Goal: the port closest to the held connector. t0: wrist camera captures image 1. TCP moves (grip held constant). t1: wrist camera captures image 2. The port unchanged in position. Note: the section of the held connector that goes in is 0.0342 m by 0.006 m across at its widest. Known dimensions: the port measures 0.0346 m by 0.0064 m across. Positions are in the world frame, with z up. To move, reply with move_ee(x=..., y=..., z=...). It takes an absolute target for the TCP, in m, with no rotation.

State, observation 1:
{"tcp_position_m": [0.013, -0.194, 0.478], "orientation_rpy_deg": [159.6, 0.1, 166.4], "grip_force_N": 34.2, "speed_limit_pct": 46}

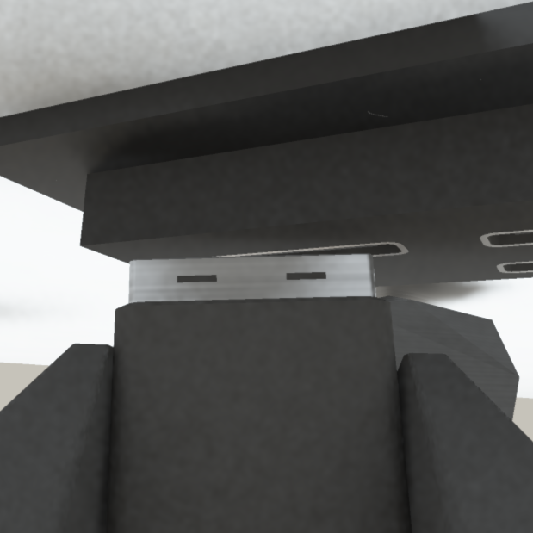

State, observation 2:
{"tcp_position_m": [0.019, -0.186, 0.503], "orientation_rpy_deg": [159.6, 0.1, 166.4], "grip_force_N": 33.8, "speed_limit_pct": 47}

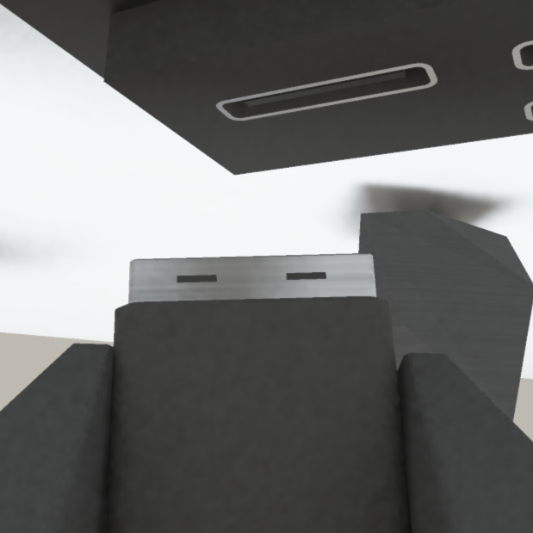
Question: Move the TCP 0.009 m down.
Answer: move_ee(x=0.019, y=-0.186, z=0.494)
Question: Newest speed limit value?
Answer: 47%
